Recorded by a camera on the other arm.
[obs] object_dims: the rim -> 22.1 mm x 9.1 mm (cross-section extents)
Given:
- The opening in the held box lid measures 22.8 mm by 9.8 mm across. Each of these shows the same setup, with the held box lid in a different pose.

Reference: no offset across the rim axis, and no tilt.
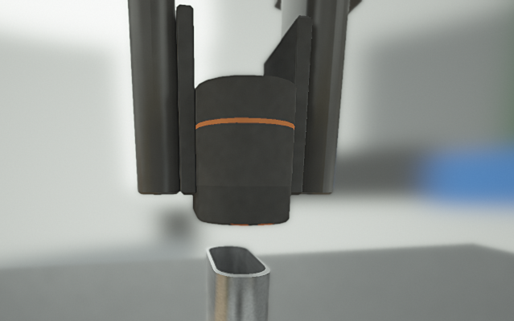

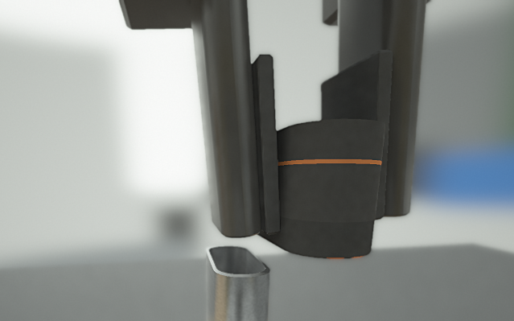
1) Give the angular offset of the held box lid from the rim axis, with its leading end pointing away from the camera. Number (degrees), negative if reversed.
0
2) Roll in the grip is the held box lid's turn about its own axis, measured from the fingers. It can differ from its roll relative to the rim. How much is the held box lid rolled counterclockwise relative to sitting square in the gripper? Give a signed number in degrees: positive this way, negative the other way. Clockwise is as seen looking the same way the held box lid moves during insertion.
2
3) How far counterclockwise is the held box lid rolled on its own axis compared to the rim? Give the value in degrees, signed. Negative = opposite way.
4
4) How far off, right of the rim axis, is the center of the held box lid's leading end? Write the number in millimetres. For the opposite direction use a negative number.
12
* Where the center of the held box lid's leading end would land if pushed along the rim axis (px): (301, 256)

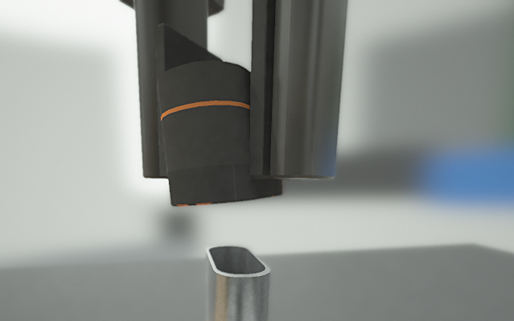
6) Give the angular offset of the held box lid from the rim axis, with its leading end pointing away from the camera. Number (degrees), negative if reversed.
-2
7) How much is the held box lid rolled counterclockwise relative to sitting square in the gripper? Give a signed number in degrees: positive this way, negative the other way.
7
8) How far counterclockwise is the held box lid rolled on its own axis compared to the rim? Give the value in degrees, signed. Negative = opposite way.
-36
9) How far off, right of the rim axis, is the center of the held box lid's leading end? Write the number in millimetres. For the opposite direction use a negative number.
0
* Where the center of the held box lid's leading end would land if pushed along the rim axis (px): (232, 254)

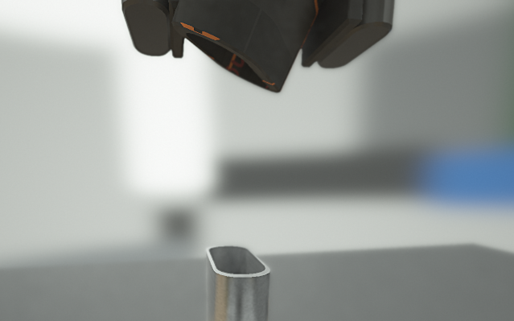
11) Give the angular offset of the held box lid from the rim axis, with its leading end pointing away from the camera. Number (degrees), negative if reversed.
11
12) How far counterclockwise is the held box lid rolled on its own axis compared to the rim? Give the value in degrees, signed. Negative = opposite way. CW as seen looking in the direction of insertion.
-30
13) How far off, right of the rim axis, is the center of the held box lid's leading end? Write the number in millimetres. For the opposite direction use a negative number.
0
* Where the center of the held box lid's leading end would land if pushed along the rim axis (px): (231, 255)

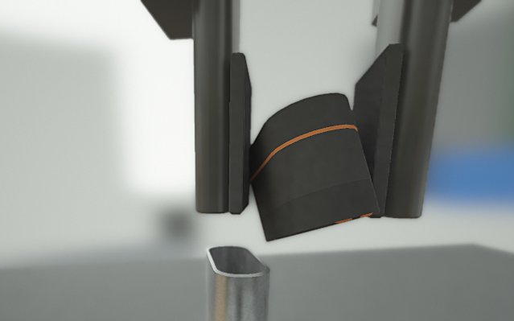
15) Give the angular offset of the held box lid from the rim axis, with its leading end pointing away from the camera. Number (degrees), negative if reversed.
-12
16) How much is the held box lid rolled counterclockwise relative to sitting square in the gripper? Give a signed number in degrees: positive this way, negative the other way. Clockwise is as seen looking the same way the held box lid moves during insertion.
17
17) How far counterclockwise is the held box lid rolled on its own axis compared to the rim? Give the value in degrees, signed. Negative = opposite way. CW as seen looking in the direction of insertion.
1
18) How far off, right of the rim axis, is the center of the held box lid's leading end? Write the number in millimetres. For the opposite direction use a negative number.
14
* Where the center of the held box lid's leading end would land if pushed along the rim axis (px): (312, 256)

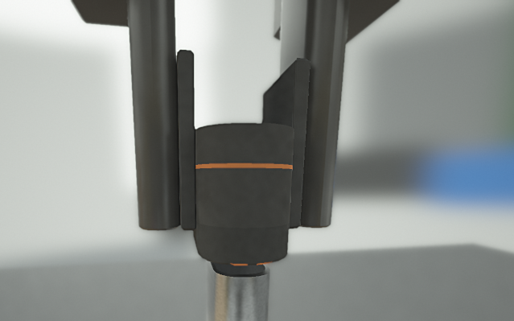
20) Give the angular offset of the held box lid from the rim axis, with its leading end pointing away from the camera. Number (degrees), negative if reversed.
0
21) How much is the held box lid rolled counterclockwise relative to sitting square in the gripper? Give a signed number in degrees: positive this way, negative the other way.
0
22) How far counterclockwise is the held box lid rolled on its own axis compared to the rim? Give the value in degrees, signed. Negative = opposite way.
0
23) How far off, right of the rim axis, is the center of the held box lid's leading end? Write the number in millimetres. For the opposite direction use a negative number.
0
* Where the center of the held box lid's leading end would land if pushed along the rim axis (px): (233, 257)

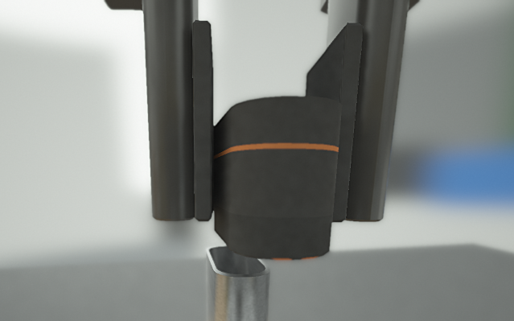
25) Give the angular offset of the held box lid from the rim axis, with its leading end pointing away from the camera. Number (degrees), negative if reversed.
0
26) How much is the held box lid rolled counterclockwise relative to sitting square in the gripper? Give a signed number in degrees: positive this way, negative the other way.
10
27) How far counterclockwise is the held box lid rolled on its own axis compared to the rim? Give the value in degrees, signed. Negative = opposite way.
2
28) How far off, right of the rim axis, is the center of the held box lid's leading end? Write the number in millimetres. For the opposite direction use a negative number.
5
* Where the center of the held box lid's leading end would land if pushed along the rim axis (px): (261, 264)

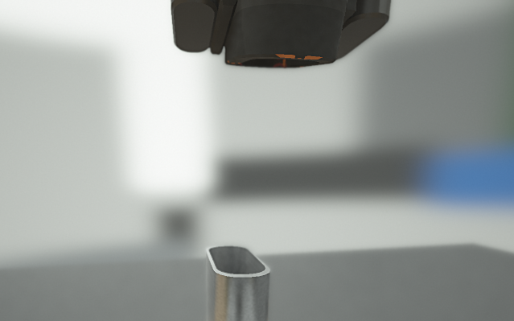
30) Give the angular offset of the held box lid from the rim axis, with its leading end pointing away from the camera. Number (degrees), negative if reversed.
16
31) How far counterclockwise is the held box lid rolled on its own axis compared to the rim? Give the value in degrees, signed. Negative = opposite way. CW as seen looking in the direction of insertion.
-2
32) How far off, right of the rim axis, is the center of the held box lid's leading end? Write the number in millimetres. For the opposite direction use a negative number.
6
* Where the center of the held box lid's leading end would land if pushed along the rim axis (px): (264, 256)
